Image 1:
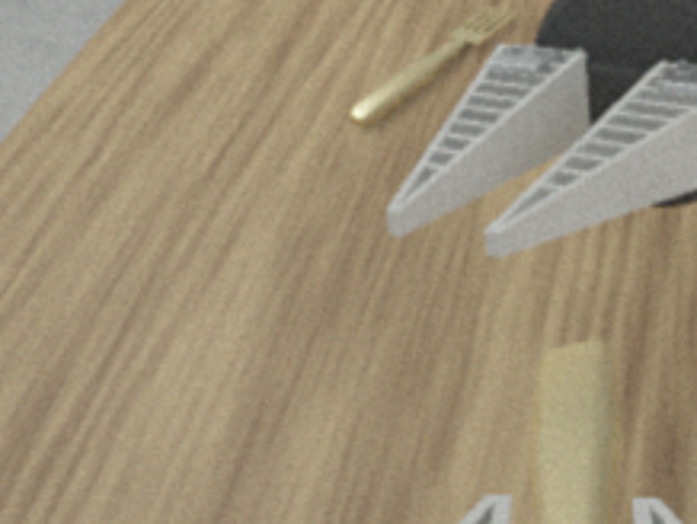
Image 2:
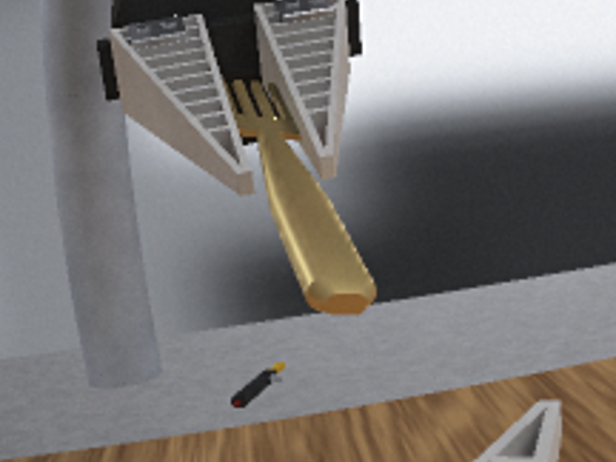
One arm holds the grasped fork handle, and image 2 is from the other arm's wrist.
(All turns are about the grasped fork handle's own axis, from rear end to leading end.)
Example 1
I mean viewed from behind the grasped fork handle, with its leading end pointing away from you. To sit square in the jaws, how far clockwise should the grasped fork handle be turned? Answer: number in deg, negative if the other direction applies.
17

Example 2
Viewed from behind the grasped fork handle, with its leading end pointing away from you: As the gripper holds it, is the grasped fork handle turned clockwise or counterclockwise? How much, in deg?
17 deg counterclockwise

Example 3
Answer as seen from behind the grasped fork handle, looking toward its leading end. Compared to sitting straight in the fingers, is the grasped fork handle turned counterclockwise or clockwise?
counterclockwise

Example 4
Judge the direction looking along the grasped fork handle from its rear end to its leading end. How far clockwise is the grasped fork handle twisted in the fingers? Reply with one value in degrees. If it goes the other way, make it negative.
-17
